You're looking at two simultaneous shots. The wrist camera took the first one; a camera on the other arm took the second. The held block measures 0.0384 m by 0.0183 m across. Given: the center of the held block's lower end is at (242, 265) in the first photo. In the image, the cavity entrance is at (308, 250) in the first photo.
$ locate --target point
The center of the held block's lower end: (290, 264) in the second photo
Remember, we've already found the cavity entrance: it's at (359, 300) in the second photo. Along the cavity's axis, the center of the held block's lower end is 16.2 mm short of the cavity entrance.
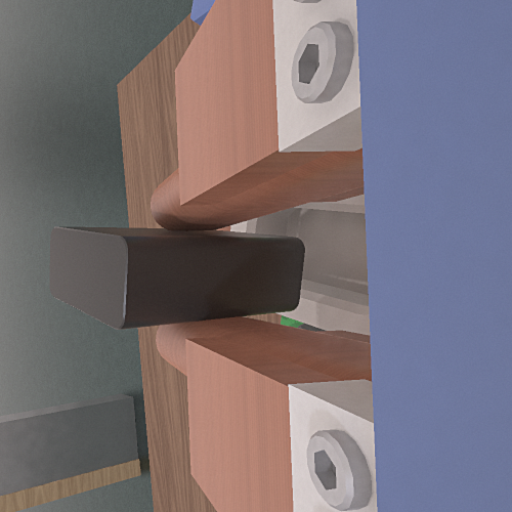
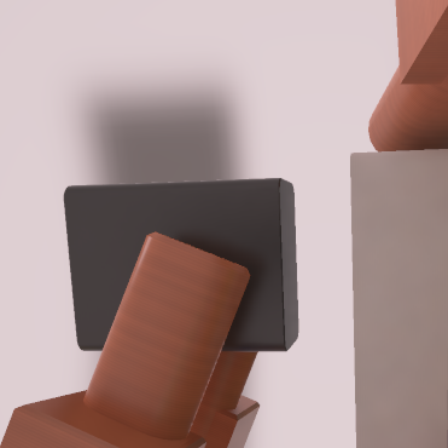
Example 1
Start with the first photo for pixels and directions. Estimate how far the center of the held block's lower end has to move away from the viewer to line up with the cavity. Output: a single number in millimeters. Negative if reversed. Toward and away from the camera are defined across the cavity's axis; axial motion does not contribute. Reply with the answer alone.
-8.4
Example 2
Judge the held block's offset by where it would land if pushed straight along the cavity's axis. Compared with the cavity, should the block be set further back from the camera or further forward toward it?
Further forward
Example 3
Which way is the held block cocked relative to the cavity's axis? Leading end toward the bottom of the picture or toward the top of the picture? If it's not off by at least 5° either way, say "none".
none
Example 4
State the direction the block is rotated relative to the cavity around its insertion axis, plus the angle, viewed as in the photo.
counterclockwise, 3°
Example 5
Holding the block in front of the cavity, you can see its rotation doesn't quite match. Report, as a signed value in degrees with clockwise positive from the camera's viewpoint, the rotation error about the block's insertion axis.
-3 degrees
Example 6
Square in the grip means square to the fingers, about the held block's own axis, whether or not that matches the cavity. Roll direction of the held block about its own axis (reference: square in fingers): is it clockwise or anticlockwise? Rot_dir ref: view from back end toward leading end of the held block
Clockwise
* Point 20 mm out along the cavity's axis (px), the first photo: (255, 251)
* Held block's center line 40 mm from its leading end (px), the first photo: (115, 270)
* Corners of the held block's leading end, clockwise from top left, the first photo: (198, 228), (307, 237), (298, 314), (194, 286)
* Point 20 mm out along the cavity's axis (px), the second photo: (270, 301)
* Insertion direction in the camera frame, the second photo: [0.99, -0.01, -0.12]
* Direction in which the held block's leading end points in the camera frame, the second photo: [0.99, -0.01, -0.12]
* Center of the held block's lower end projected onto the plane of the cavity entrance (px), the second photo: (359, 263)
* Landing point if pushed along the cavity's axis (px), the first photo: (283, 264)
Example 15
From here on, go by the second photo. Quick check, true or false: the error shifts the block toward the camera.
False
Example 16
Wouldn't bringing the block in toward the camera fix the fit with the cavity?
Yes
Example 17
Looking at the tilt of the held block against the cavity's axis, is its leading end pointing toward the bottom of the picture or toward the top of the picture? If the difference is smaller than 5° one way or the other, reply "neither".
neither
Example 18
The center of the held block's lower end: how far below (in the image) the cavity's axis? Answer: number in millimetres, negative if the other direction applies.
-8.2
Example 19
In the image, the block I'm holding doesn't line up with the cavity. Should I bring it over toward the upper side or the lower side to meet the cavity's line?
lower
